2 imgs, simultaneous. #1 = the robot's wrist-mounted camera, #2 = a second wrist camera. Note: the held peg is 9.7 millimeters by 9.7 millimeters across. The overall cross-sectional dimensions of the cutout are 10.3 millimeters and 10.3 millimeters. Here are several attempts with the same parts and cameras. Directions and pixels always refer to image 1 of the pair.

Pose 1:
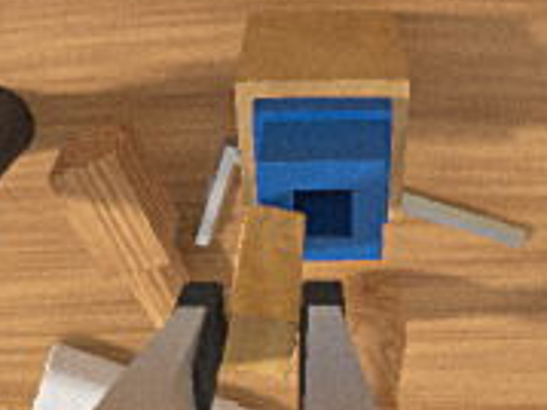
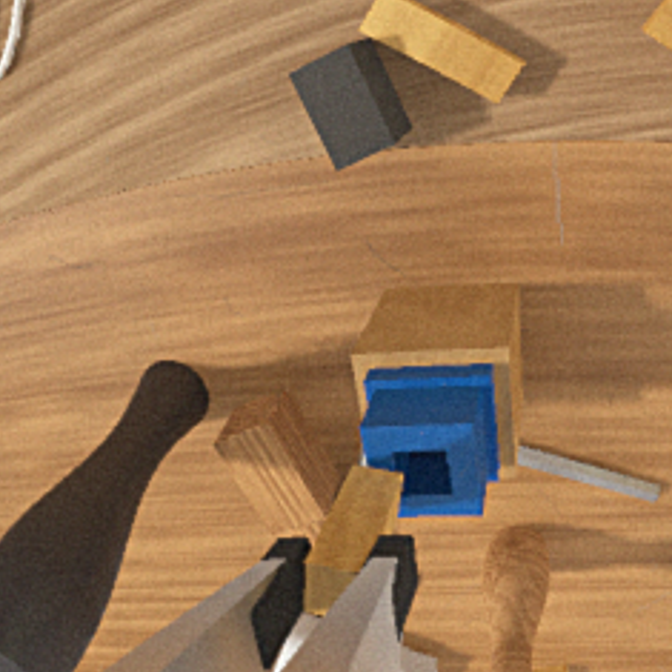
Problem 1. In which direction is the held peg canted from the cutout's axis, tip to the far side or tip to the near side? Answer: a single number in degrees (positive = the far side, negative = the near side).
9
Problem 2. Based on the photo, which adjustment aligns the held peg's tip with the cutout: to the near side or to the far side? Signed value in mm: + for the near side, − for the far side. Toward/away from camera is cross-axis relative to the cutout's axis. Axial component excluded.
2.7
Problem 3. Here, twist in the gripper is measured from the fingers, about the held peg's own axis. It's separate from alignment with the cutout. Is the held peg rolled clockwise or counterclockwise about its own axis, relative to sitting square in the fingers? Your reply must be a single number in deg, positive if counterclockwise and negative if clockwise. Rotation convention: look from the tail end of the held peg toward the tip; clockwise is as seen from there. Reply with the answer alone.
-14
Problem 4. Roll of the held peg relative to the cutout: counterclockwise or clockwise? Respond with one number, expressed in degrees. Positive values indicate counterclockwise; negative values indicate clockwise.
-14
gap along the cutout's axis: 1.9 mm

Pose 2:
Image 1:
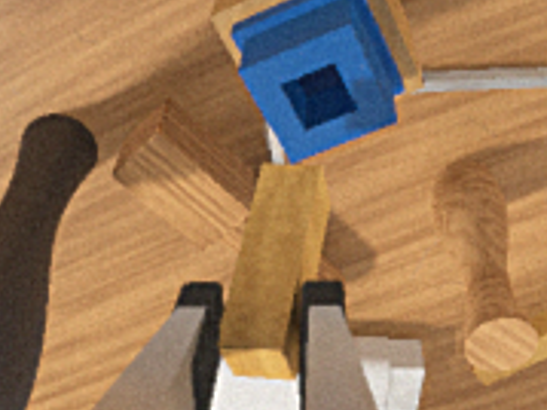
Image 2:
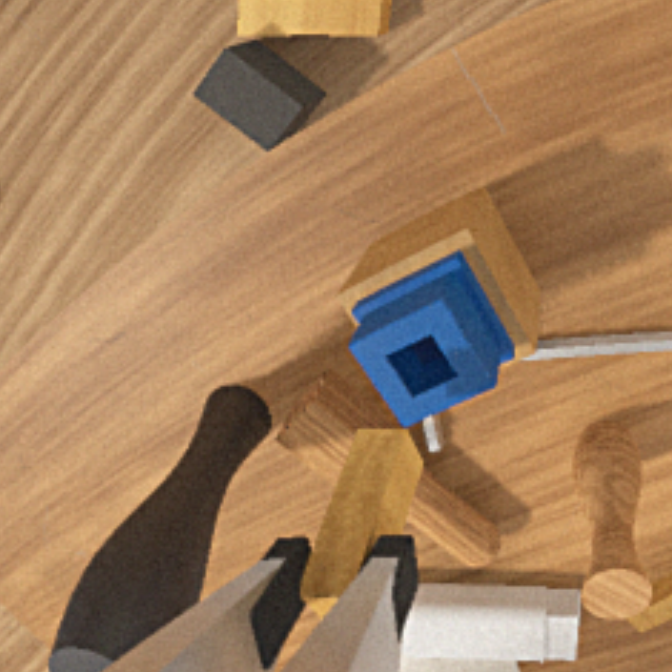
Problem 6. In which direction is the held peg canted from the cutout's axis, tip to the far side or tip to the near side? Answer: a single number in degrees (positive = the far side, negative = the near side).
-19
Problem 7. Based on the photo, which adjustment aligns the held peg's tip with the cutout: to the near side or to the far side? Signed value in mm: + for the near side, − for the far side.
6.7
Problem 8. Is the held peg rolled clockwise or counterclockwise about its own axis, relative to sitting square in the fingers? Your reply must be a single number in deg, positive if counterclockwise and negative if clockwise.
9
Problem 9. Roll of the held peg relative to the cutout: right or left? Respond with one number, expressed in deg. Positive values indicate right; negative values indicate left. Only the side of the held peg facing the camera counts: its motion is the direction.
17
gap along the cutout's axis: 17.1 mm

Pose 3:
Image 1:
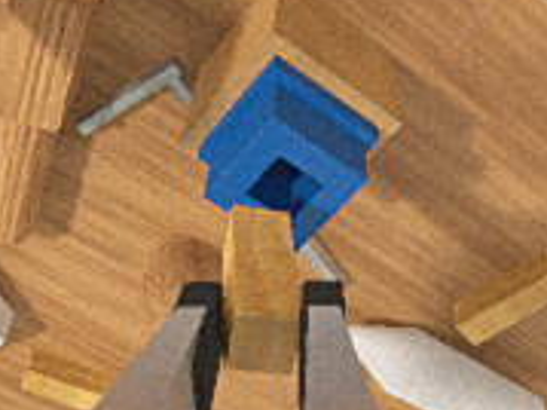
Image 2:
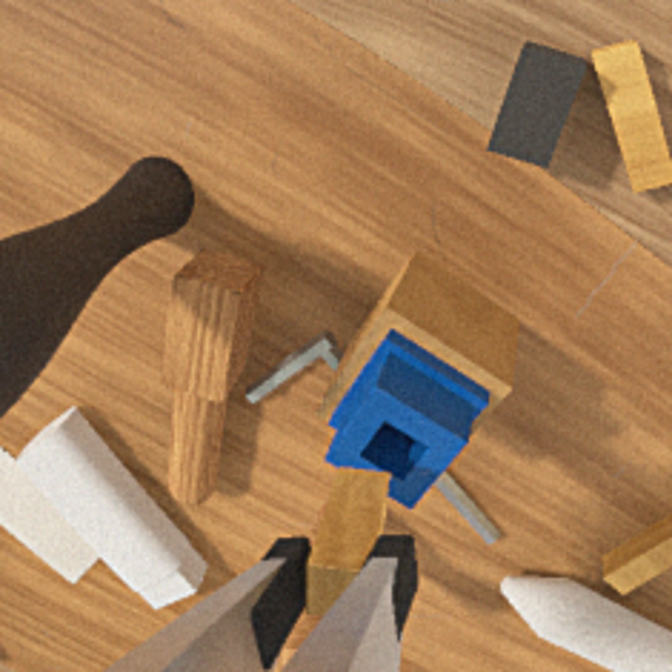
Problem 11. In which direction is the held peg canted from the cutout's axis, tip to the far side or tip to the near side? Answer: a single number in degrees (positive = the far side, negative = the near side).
10
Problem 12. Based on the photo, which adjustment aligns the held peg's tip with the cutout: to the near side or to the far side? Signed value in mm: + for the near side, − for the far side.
3.2
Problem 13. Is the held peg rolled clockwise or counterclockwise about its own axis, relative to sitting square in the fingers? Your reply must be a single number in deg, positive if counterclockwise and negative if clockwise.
-13
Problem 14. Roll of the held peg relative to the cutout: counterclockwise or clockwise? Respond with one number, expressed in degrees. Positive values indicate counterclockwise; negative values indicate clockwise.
26
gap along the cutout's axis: 9.0 mm

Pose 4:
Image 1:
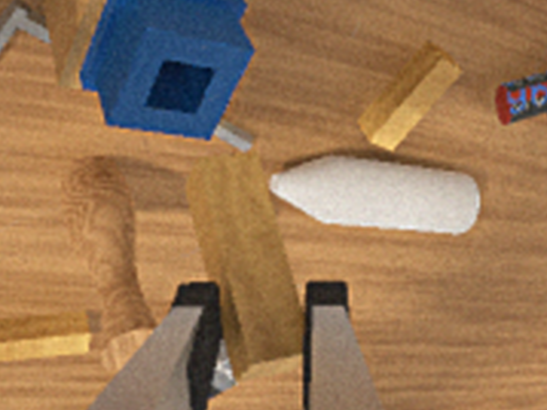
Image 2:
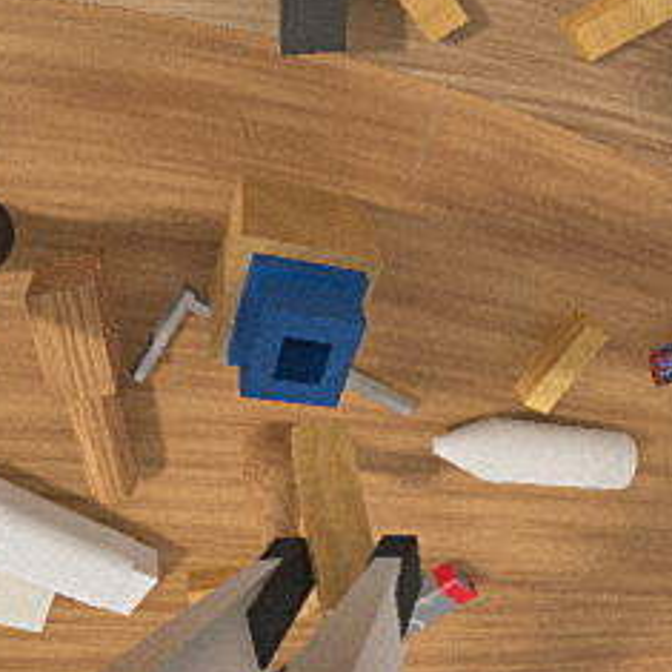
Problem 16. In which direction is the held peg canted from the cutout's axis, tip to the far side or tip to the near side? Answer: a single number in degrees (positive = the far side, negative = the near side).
-20
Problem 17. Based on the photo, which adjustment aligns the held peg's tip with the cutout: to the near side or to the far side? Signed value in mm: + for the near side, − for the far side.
-1.3
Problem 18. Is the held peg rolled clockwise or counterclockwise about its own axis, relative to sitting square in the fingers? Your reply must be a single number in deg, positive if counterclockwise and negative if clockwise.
-21
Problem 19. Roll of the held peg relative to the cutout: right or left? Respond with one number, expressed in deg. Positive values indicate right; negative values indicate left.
-15
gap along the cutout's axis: 24.6 mm
